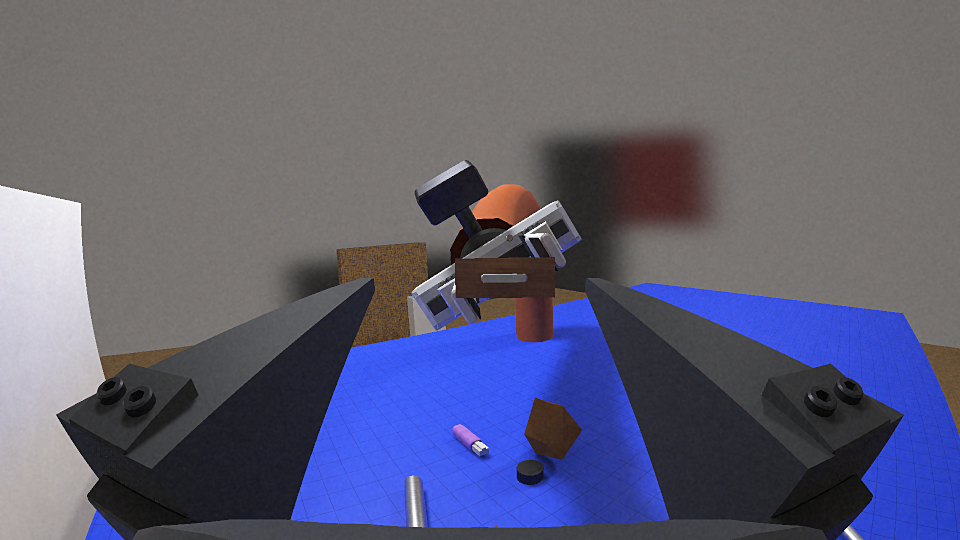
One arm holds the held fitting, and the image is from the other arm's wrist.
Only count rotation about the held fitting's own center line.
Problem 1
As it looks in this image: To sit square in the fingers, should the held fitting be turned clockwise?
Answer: no
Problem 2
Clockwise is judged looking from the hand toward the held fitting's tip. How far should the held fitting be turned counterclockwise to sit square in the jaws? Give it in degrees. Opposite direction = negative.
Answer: -31
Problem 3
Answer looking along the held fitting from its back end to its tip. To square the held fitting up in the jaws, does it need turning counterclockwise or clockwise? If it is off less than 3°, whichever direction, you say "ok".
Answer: clockwise
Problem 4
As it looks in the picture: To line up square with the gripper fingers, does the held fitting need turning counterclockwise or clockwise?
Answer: counterclockwise
